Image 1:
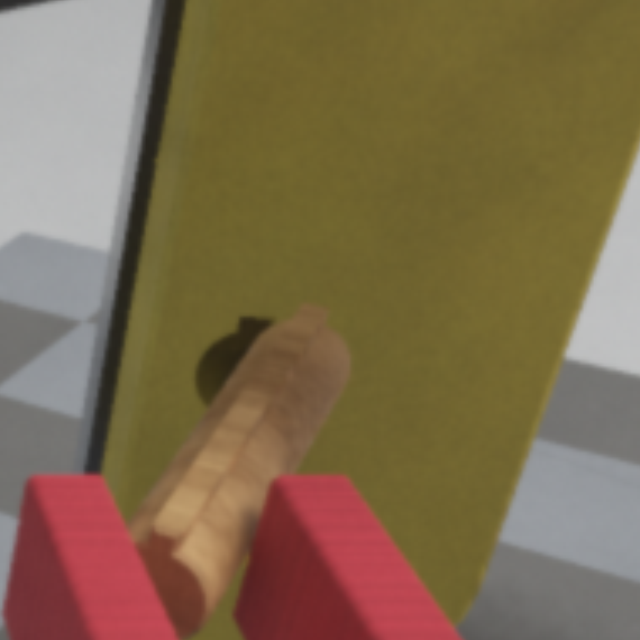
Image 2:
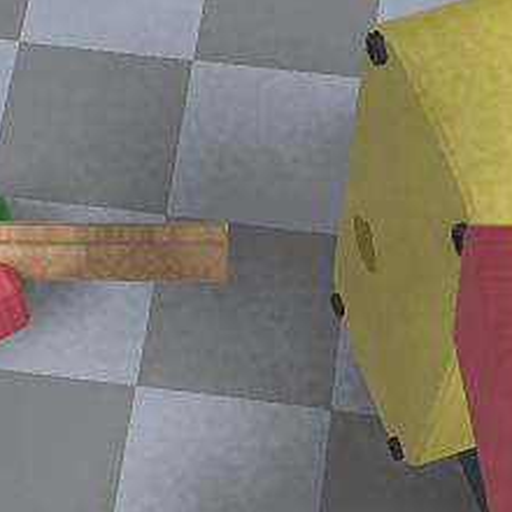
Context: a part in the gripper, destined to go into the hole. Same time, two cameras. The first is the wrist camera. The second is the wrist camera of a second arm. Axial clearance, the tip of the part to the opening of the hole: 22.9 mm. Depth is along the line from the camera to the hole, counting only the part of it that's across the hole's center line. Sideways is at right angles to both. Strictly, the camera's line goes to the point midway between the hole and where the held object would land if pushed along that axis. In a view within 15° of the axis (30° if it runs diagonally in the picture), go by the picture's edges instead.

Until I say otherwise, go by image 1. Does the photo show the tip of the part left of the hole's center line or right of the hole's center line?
Right
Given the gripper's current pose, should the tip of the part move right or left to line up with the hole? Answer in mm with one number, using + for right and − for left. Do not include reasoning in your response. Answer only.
-5
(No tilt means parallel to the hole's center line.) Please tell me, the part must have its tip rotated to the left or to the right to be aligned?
To the left.
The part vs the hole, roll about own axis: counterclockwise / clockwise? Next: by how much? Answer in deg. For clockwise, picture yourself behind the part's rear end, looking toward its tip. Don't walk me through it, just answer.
Clockwise, 2°
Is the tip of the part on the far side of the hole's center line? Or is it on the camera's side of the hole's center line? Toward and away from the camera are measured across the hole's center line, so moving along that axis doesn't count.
Camera's side
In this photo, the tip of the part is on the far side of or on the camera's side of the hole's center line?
Camera's side
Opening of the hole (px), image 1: [244, 374]
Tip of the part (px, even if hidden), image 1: [300, 363]
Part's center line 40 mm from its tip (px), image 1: [162, 578]
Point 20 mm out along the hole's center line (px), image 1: [261, 466]
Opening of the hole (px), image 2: [364, 244]
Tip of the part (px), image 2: [227, 252]
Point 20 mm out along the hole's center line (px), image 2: [245, 280]
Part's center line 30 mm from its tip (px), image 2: [26, 251]
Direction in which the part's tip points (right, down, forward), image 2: [1.00, 0.01, -0.03]
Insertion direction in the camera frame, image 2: [0.95, -0.30, 0.10]
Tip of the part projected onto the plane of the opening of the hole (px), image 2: [373, 207]
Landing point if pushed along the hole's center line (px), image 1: [275, 263]
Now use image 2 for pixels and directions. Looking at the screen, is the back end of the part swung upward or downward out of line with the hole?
upward
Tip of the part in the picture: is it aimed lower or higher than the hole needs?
lower
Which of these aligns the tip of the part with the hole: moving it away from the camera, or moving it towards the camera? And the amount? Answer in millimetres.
Away, 11 mm
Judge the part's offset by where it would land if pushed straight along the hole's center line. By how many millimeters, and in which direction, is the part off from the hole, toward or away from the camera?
11 mm toward the camera
